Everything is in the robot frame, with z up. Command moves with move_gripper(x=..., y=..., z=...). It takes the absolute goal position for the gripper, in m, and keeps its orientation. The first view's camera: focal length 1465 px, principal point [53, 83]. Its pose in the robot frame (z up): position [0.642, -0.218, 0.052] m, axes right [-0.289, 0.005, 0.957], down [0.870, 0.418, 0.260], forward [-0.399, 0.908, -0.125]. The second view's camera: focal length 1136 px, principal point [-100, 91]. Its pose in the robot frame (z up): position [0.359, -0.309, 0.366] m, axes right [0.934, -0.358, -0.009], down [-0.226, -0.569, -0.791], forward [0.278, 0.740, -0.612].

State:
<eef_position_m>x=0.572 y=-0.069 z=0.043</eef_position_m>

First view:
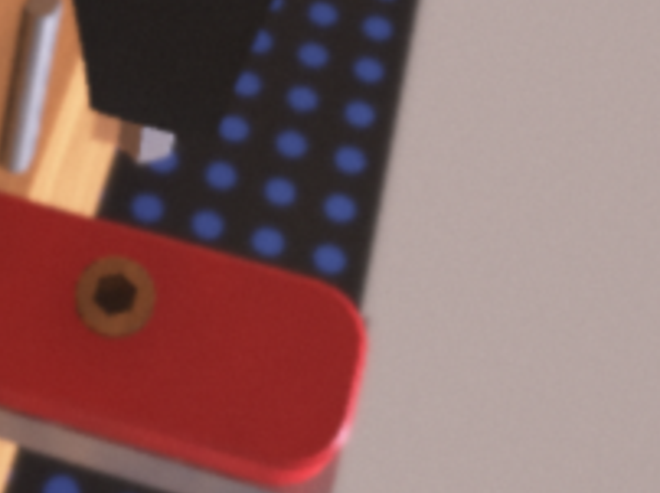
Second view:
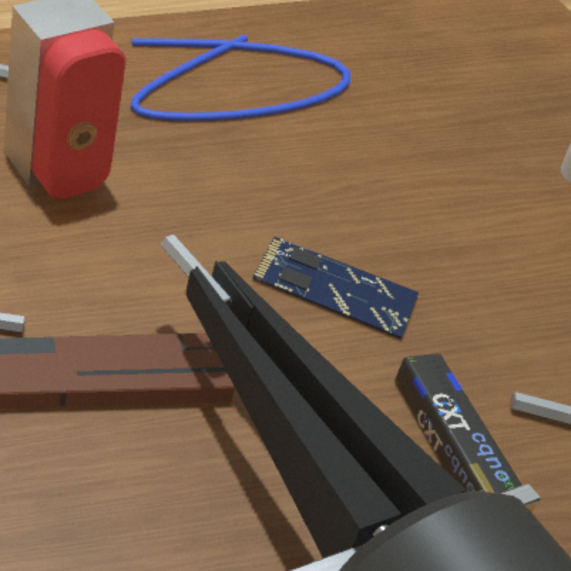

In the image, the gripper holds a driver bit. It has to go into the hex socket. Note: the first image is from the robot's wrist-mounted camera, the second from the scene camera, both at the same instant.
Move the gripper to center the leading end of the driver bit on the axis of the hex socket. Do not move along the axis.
move_gripper(x=0.572, y=-0.069, z=0.041)
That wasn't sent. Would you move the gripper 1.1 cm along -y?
move_gripper(x=0.572, y=-0.080, z=0.043)
